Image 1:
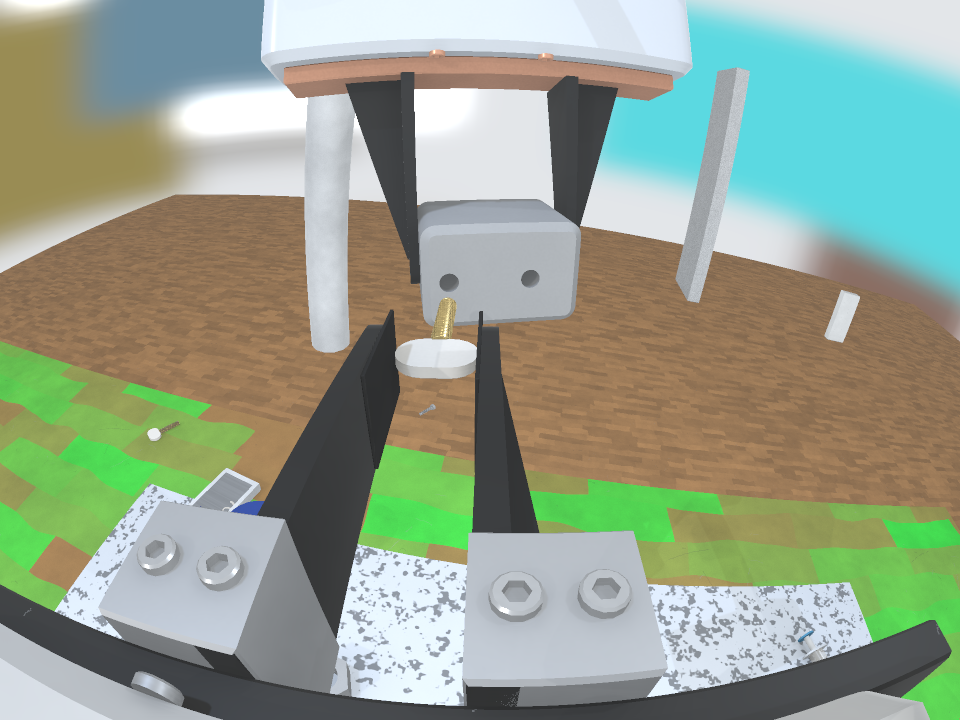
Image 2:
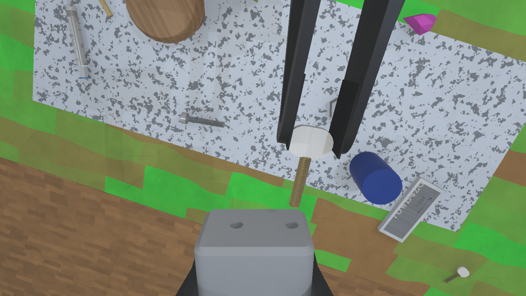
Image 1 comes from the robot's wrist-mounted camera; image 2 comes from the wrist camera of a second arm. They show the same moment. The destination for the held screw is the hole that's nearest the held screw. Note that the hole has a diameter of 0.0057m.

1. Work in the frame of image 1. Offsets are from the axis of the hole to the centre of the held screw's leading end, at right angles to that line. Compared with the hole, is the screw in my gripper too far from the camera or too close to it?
It's too far from the camera.

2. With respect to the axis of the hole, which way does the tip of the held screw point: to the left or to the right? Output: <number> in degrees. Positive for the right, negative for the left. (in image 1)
10
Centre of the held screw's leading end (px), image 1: (448, 305)
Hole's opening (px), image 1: (449, 282)
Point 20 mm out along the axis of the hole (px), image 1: (456, 310)
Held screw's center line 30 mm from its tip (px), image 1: (436, 358)
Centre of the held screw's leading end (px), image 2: (293, 205)
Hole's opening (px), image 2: (291, 224)
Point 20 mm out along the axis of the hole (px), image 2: (293, 183)
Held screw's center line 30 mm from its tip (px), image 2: (309, 141)
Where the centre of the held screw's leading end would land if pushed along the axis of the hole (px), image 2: (293, 219)
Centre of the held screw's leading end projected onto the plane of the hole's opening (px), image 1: (445, 295)

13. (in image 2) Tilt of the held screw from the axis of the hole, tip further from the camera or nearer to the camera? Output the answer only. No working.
Nearer
